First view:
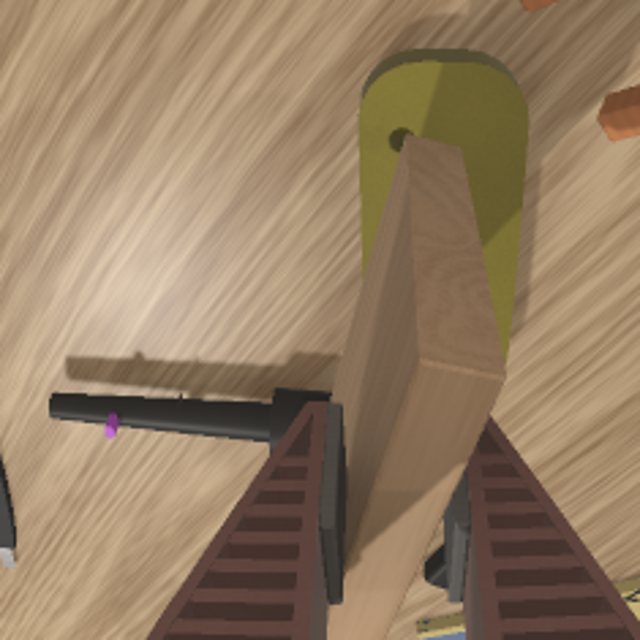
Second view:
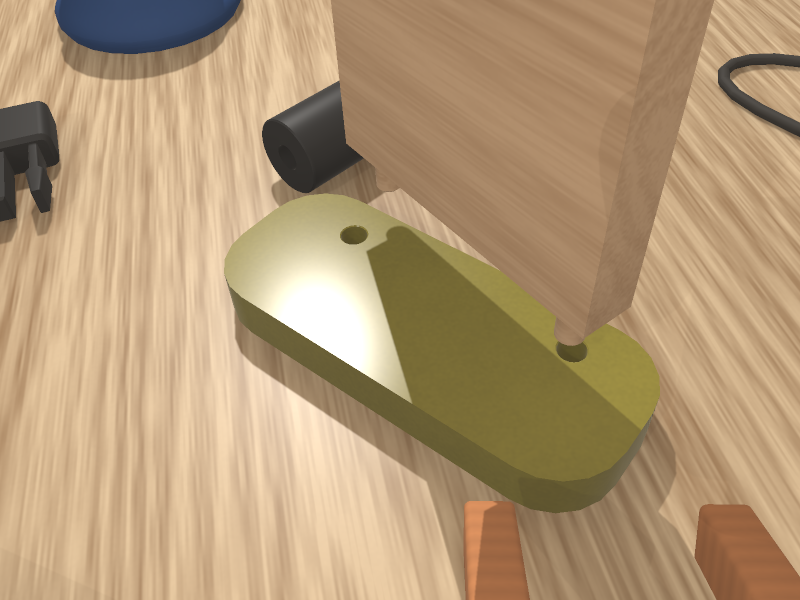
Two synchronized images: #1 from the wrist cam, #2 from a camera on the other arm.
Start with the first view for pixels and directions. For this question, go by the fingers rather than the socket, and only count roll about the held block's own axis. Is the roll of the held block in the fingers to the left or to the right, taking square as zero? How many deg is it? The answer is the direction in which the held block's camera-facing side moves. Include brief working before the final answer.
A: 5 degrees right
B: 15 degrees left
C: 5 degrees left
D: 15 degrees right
Across its leading end, its midline runs from (377, 255) to (400, 260)
Square in the fingers, that would run from (377, 258) to (401, 258)
So it's rolled about 15° to the right
Answer: D
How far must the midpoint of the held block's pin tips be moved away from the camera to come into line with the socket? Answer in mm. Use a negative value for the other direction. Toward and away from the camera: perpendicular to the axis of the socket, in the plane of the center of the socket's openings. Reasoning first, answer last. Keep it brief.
The first view: leading end at (389, 258), socket at (402, 246)
The second view: leading end at (470, 253), socket at (454, 287)
Let g be the gap along the axis, d the offset away from the first view's camera, and s the offset to the right in the first view
s ≈ -2.5 mm
In the first view it looks 2.2 mm out along the axis: 0.49 g + 0.87 d + 0.01 s = 2.2
In the second view it looks 2.4 mm across the axis (right is positive): -0.83 d - 0.56 s = 2.4
Solving: g = 6.7 mm, d = -1.2 mm
Answer: 1.2
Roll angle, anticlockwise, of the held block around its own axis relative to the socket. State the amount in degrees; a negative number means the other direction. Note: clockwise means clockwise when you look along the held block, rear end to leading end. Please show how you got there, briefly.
Across its leading end, its midline runs from (377, 255) to (400, 260)
Matched to the socket, that would run from (377, 258) to (401, 258)
So it's rolled about 15° clockwise
Answer: -15
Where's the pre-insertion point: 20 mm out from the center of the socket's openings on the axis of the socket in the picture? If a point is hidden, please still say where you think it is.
(404, 301)
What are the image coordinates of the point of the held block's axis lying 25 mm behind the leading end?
(390, 334)
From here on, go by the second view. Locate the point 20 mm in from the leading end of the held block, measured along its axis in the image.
(474, 154)
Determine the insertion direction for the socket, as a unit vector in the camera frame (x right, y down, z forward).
[0.04, 0.68, 0.74]
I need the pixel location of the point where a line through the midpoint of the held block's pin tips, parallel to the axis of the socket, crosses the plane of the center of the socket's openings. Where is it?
(469, 282)
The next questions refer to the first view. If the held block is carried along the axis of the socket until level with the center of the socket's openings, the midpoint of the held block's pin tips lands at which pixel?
(389, 241)
